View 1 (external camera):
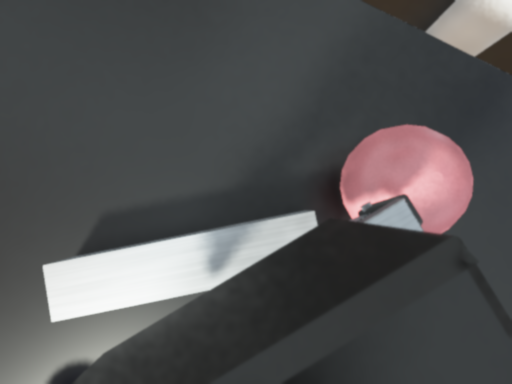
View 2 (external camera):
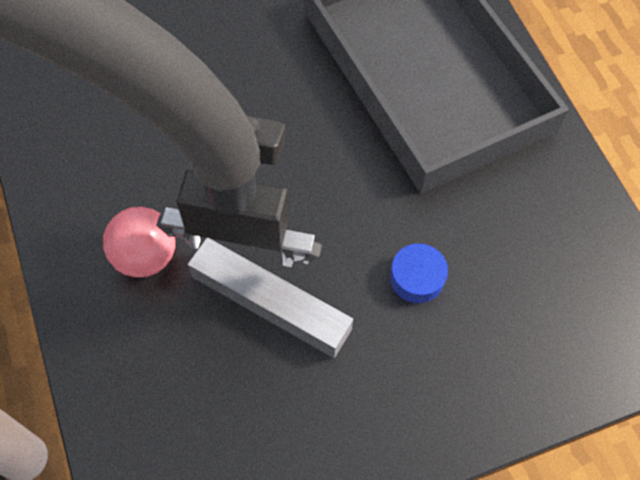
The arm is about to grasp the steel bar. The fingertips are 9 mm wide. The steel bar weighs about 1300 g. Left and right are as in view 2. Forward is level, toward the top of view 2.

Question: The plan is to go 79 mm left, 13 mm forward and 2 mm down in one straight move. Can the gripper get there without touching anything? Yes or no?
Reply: No
